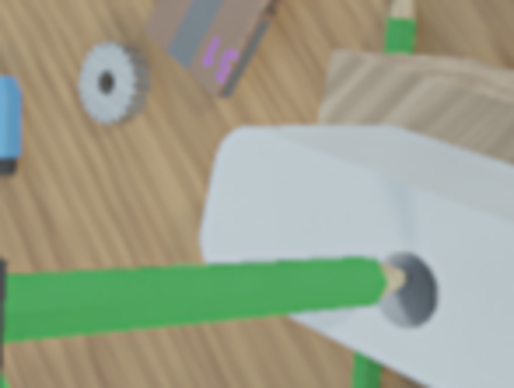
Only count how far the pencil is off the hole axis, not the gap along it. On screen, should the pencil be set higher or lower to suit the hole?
lower
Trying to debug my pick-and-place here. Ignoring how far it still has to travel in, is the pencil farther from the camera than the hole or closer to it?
Closer
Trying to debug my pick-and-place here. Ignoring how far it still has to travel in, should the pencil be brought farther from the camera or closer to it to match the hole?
Farther
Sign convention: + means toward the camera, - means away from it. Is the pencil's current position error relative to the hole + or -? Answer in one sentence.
The error is +.
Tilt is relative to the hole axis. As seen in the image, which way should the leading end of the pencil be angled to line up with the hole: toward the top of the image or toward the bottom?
top
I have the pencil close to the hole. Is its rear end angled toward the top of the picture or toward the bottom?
Top
